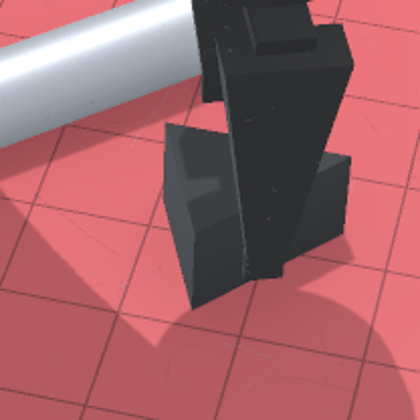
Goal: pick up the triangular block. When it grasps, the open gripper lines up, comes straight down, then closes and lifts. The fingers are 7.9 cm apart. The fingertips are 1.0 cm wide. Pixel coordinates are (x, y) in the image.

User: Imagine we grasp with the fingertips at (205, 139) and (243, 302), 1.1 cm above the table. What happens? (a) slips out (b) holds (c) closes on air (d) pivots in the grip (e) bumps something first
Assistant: b
